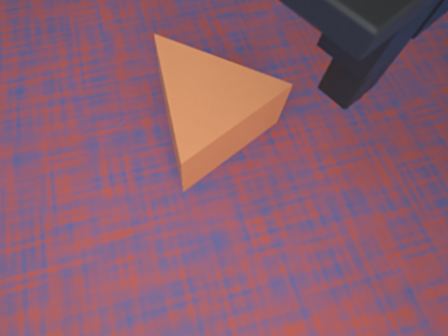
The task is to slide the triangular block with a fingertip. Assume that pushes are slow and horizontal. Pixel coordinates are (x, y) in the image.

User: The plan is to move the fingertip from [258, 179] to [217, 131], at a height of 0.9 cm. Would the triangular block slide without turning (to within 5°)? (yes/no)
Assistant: yes
